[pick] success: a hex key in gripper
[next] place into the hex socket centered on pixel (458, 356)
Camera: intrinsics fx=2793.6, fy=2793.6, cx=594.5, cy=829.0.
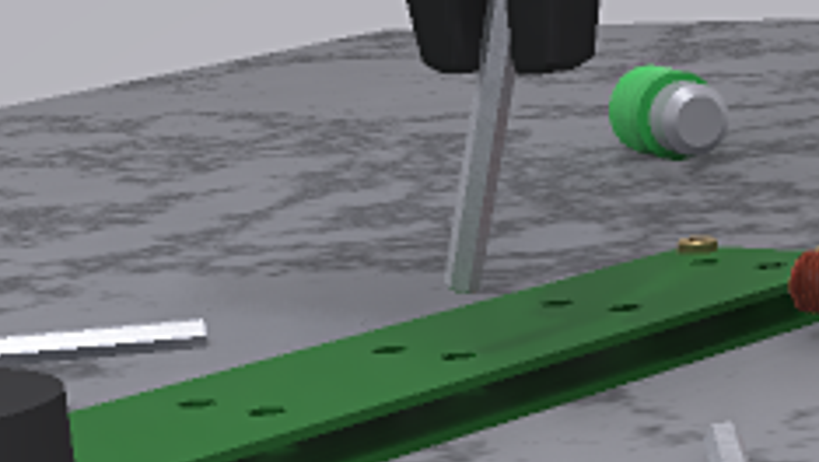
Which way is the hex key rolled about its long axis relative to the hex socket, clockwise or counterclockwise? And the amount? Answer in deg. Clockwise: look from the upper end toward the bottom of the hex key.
Hard to tell from this view: probably between 11.0 degrees clockwise and 34.0 degrees counterclockwise. I'd look again from closer, or from another side.
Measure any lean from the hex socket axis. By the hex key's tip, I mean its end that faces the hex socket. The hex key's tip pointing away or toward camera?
away
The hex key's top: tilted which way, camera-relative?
Toward the camera.
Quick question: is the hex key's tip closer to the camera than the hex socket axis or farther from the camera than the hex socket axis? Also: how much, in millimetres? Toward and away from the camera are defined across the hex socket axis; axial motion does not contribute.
Unclear from this view: somewhere between 14 mm closer and 2 mm closer. A closer look or another angle would help.
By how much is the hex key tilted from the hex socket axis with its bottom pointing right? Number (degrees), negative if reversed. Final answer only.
-13.0
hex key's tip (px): x=461, y=287
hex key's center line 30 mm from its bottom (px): x=494, y=80
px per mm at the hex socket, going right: 6.9
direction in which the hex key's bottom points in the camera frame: [-0.18, 0.84, 0.51]
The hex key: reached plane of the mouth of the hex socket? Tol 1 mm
no
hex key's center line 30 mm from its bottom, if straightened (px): x=444, y=69
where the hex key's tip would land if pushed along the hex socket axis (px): x=467, y=364
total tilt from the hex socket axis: 17.3 degrees
